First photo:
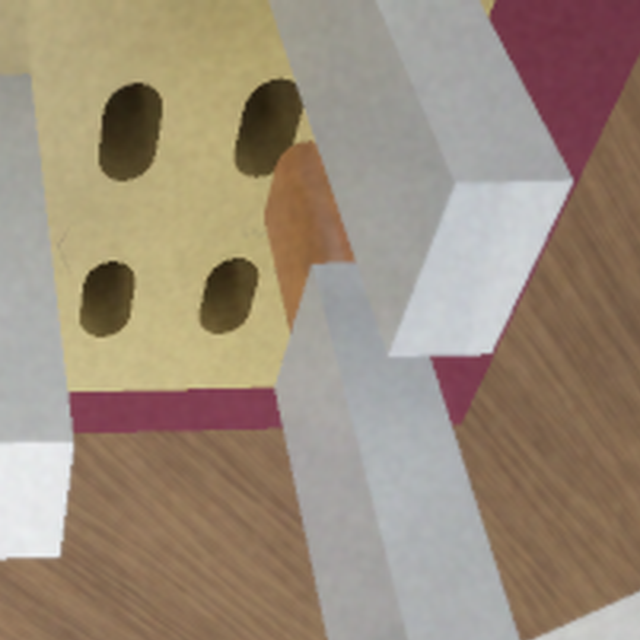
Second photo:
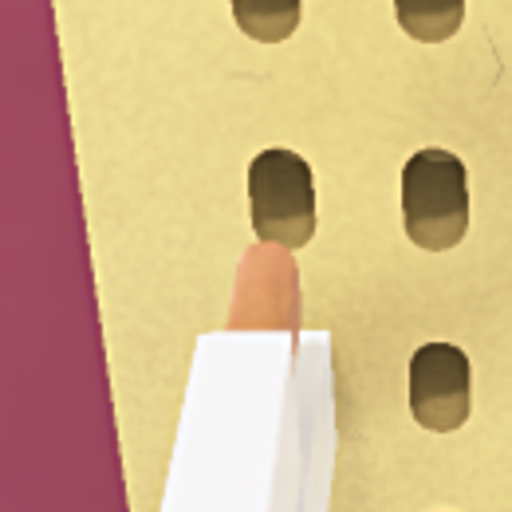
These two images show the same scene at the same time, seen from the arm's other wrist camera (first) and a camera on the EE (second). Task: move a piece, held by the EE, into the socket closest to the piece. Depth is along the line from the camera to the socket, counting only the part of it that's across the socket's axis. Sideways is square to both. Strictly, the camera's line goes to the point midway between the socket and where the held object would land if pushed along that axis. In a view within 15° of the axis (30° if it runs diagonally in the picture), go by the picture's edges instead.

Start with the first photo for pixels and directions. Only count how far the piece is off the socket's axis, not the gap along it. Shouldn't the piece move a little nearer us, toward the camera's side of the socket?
No
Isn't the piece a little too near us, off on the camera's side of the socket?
Yes
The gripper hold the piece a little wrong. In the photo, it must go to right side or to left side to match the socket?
Left side
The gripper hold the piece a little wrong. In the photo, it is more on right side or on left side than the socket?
Right side
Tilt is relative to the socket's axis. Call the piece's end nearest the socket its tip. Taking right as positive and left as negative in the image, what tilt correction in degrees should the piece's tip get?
-2°
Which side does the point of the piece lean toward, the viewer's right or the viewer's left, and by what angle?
The viewer's right, 2°
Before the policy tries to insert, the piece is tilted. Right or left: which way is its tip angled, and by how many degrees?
Right, 2 degrees
